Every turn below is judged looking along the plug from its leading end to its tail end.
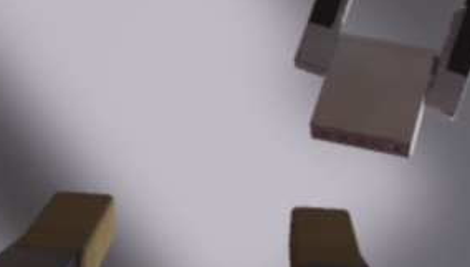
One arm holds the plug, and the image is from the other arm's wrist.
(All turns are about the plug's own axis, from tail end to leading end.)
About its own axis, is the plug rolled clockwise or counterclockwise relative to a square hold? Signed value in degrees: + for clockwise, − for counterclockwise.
-12

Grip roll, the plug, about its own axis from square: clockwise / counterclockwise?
counterclockwise
